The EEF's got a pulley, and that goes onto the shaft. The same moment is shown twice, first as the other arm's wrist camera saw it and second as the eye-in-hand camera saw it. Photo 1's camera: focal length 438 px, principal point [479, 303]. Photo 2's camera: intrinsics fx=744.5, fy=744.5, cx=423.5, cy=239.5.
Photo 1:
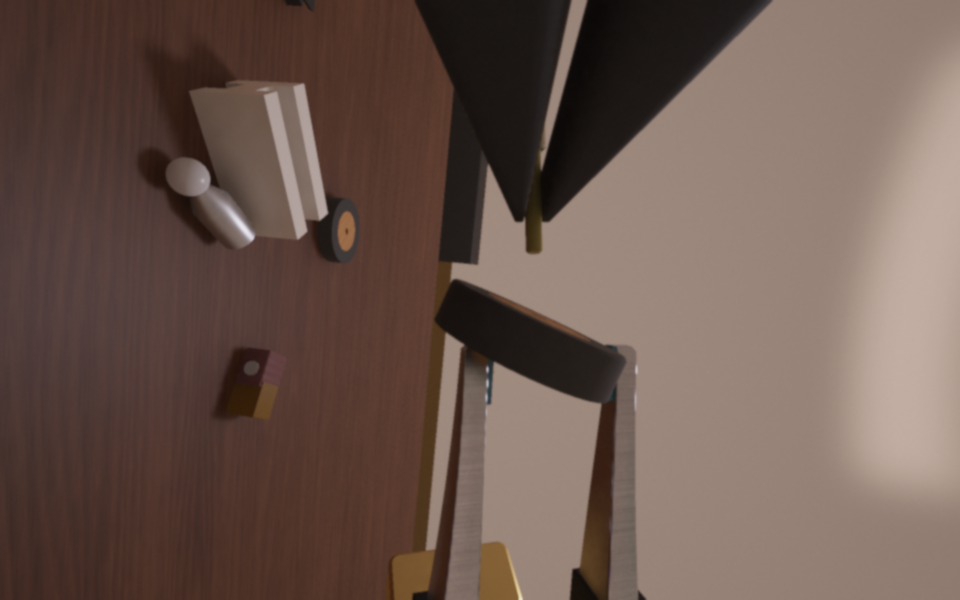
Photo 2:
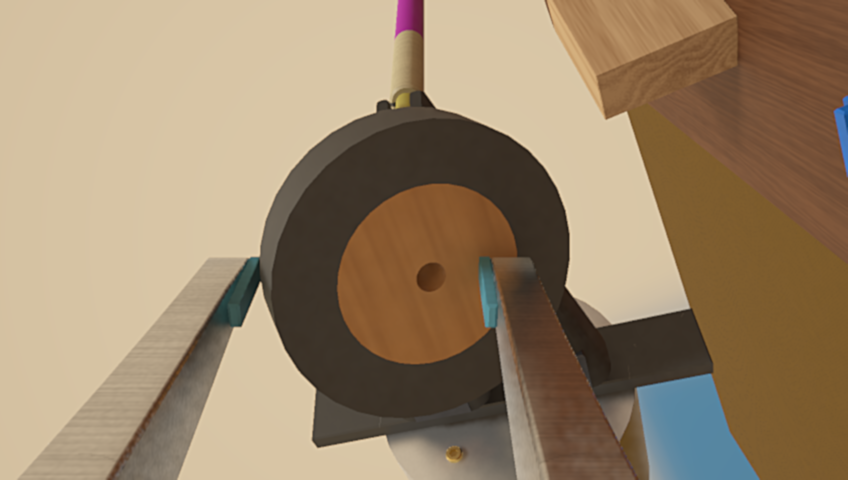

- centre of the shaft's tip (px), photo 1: [533, 252]
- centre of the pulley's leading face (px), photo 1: [538, 316]
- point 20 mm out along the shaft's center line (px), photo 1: [534, 319]
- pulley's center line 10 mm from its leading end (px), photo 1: [523, 347]
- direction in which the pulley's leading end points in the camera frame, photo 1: [0.42, -0.91, -0.07]
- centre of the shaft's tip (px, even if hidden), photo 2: [404, 175]
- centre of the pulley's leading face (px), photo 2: [406, 252]
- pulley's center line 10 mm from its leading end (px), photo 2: [425, 271]
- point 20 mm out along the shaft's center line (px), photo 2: [401, 236]
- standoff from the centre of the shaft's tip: 19.4 mm
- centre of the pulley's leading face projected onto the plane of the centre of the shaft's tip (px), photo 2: [408, 193]
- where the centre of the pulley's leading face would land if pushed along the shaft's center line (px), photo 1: [537, 249]
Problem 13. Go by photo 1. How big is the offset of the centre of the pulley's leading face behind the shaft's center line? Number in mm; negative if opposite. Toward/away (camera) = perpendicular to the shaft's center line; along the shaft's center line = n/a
-4.2
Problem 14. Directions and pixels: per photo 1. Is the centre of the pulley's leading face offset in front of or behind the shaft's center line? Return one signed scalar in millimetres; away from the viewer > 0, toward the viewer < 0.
-4.2
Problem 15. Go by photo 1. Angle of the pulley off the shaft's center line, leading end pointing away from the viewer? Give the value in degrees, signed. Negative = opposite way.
-8
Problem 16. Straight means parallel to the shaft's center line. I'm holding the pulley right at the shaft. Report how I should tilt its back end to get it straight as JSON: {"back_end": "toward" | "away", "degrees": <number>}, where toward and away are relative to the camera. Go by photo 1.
{"back_end": "toward", "degrees": 8}
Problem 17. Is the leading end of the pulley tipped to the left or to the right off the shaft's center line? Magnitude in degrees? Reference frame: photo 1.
26 degrees right
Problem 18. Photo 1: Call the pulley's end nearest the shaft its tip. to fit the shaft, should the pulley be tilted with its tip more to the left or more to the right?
left
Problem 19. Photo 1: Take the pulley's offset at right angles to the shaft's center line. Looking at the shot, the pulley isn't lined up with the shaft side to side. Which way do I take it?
Left
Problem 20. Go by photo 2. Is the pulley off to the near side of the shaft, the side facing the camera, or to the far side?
far
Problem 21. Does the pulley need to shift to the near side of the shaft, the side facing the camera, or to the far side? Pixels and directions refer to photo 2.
near
